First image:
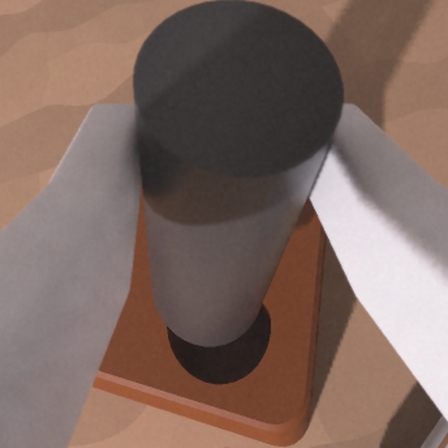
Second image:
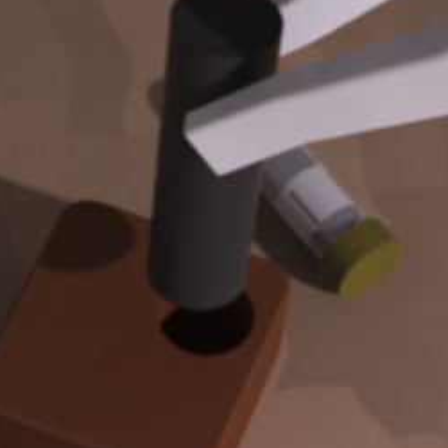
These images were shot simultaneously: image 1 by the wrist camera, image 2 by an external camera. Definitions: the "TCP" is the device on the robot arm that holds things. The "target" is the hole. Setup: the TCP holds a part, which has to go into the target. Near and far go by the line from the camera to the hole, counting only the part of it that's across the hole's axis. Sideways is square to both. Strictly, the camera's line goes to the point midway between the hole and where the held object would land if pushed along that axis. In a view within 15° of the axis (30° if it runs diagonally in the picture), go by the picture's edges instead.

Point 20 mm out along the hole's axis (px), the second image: (209, 280)
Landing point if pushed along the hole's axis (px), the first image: (217, 305)
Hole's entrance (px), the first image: (218, 321)
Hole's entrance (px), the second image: (205, 314)

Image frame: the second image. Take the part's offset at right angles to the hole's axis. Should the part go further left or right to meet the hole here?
right

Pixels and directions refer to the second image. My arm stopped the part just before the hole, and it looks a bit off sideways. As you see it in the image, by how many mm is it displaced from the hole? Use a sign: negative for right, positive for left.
+4.4 mm

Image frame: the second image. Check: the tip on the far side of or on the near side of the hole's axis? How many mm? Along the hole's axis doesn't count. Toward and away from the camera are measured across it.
0.2 mm to the far side
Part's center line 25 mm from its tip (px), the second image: (203, 216)
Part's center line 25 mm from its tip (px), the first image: (211, 250)
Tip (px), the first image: (207, 281)

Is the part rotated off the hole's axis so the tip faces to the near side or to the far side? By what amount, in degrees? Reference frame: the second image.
10 degrees to the near side
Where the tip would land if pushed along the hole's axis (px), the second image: (192, 312)
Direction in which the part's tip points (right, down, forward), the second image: [-0.07, 0.62, 0.78]
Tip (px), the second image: (196, 272)
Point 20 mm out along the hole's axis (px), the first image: (209, 302)

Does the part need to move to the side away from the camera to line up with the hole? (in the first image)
No

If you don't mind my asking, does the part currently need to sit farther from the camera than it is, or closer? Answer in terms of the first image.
closer
